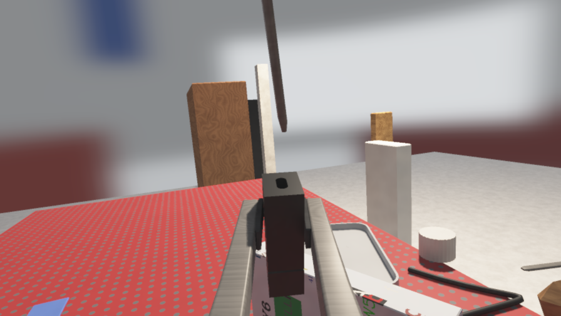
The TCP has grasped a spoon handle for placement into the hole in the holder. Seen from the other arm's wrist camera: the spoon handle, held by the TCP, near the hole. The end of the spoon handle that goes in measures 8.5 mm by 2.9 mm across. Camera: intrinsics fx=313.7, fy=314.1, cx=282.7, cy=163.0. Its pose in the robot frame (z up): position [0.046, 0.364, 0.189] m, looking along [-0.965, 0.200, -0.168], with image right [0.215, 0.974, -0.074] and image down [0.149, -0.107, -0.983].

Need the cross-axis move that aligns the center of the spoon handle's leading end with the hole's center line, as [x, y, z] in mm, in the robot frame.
[-6.0, 0.0, 1.4]
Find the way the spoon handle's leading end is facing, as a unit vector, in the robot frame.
[-0.29, 0.12, -0.95]
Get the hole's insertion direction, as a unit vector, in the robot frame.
[-0.23, 0.00, -0.97]
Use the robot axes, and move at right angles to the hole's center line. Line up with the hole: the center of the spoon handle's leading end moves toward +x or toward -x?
-x
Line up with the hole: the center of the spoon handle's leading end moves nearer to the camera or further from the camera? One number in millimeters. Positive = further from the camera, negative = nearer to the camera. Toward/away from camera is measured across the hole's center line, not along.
6.0
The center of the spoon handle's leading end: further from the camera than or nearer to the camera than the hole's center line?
nearer
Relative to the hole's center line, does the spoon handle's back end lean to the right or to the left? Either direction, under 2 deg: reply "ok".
left
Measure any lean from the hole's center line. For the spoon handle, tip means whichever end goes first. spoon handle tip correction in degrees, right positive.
-6
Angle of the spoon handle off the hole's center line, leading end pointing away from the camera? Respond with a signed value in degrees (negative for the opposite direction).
5
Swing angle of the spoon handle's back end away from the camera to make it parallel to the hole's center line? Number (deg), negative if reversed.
5
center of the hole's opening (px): (281, 183)
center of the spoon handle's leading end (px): (283, 129)
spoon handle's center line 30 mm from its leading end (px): (272, 41)
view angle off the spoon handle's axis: 69 deg
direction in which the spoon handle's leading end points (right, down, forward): [0.12, 0.88, 0.46]
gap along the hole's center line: 24.4 mm
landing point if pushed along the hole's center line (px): (285, 189)
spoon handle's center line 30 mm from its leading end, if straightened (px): (281, 40)
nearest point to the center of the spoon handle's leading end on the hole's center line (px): (280, 125)
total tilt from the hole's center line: 7 deg
